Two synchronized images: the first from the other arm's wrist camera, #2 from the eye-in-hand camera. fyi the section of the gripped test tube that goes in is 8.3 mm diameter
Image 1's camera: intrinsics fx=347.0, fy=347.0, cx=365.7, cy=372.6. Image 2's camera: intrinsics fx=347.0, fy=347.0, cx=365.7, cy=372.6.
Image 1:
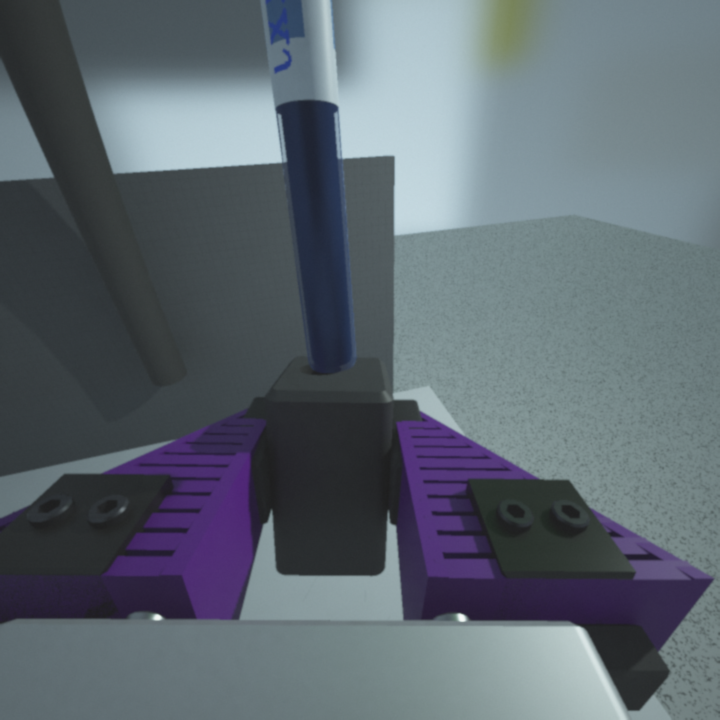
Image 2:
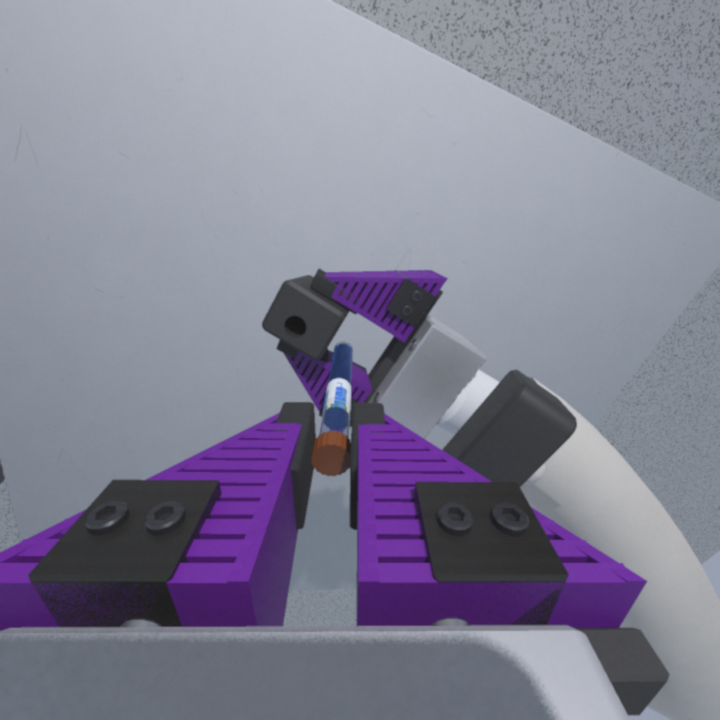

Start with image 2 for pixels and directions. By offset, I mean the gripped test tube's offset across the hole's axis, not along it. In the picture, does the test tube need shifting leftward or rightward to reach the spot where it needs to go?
It needs shifting leftward.

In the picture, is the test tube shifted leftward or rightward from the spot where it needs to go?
It's shifted rightward.

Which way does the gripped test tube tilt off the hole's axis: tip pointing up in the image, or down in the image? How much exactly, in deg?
8° up

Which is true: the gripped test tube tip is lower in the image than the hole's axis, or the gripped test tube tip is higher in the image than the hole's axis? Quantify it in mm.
8 mm lower

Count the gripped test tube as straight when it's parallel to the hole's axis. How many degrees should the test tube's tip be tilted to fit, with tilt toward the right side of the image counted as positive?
4°

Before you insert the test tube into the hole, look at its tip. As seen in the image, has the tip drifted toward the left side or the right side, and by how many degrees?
The left side, 4 degrees
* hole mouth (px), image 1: (320,369)
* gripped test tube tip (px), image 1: (333,364)
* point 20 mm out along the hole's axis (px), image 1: (319,285)
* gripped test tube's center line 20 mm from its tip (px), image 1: (320,242)
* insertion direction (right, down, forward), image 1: [-0.02, 0.96, 0.29]
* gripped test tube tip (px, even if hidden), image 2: (343,349)
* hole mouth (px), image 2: (295,326)
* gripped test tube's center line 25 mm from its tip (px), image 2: (340,374)
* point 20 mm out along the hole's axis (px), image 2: (283,336)
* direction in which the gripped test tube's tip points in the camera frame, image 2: [-0.02, -0.44, 0.90]
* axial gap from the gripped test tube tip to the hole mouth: 8 mm
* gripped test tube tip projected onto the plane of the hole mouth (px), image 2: (345,345)
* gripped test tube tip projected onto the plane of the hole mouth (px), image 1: (333,406)
